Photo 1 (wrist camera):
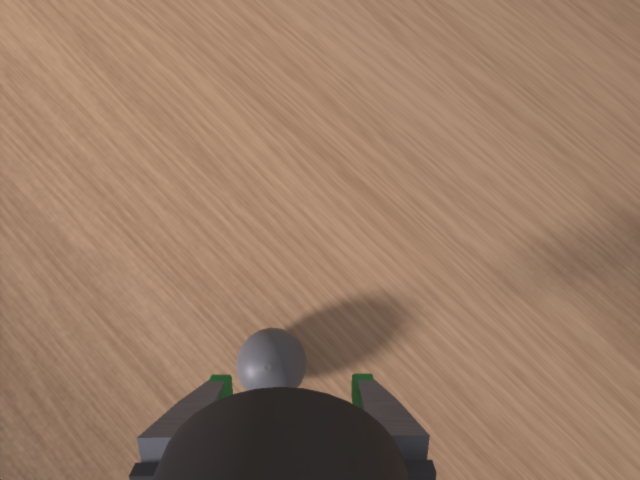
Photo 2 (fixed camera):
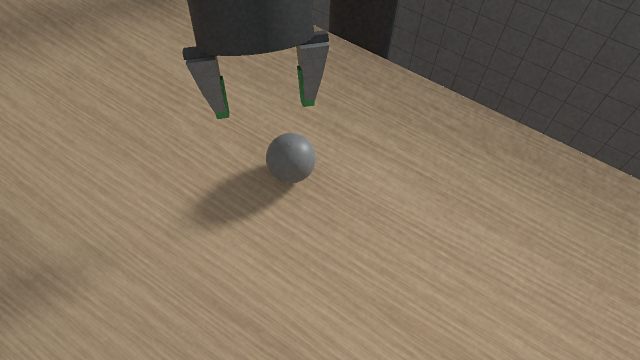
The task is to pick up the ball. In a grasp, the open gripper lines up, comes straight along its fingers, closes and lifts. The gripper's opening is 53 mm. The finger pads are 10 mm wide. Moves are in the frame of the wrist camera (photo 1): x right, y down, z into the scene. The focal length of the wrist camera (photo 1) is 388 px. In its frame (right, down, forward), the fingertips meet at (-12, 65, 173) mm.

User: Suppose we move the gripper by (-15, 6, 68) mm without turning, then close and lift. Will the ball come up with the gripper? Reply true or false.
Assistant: true

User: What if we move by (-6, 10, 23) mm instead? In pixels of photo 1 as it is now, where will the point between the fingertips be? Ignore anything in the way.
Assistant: (283, 387)

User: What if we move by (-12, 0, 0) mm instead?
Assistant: (265, 385)

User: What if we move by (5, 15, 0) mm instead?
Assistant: (304, 419)

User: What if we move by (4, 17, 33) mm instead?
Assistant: (304, 394)

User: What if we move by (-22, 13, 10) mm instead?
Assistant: (246, 405)

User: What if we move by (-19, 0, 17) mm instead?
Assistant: (255, 372)

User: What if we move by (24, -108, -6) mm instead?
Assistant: (347, 139)

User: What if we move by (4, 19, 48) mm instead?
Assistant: (304, 387)
